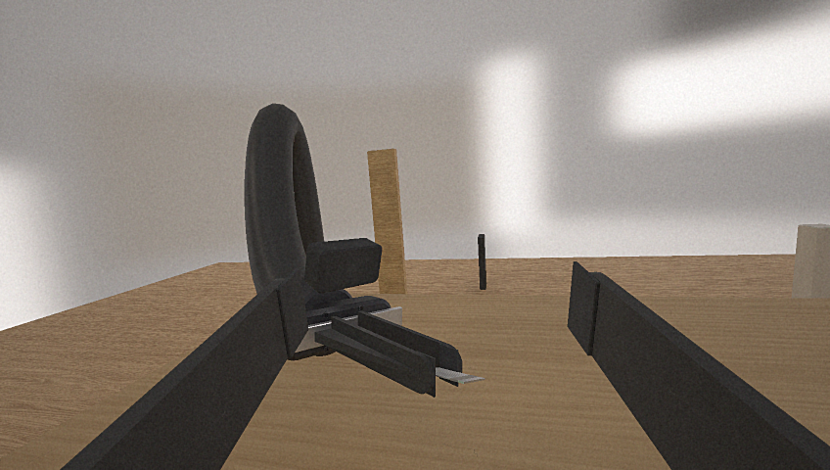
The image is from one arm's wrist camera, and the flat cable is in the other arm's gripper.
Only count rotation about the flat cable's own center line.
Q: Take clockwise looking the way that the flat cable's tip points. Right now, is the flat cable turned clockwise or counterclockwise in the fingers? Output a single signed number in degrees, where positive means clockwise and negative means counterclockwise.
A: -10.9
